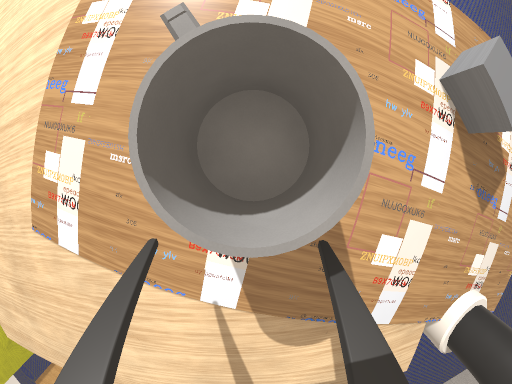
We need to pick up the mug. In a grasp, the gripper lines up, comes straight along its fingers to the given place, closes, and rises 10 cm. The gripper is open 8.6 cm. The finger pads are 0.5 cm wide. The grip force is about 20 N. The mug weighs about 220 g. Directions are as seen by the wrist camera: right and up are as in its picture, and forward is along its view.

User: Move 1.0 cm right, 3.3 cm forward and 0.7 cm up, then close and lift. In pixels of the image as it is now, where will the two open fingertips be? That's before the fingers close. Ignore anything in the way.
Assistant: (190, 221) and (319, 221)

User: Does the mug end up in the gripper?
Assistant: No

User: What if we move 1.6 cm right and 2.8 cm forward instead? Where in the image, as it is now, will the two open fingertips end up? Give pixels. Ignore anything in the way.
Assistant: (198, 233) and (331, 232)

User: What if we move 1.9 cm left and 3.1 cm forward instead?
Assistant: (151, 230) and (277, 233)

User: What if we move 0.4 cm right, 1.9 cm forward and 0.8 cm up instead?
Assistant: (175, 221) and (317, 222)

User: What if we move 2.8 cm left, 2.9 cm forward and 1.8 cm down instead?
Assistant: (141, 255) and (263, 261)

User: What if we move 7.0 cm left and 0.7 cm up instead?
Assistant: (68, 222) and (184, 230)

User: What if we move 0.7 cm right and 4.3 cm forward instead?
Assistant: (190, 229) and (311, 229)
